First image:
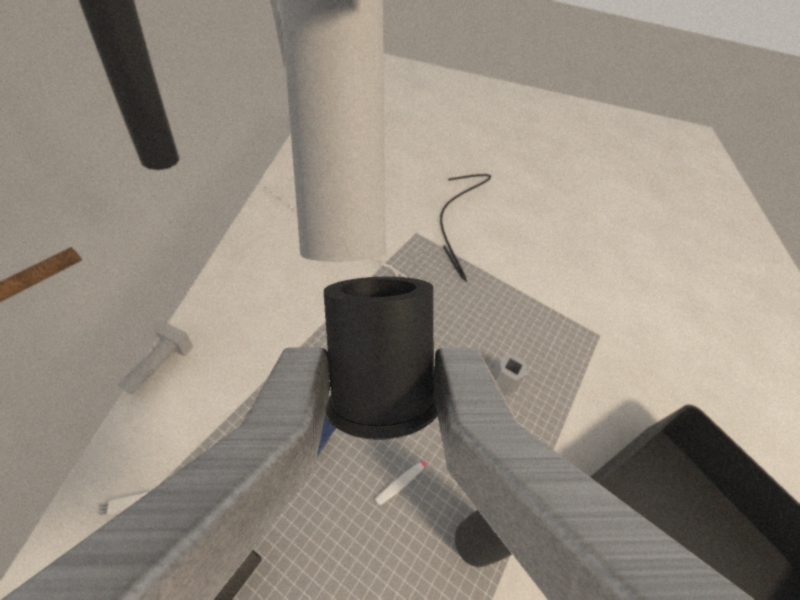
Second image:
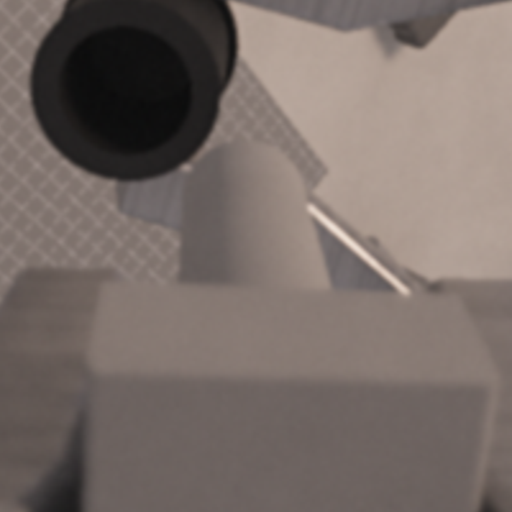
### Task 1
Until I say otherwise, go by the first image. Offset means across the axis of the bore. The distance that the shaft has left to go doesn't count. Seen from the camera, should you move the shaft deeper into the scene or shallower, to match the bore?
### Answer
Deeper
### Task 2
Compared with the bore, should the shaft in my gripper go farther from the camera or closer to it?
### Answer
It should go farther from the camera.
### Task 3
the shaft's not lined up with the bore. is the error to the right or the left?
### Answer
to the left
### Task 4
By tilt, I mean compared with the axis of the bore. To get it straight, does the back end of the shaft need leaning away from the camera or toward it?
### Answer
Away from the camera
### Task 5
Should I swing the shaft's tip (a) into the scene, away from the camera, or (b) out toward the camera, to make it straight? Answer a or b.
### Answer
b
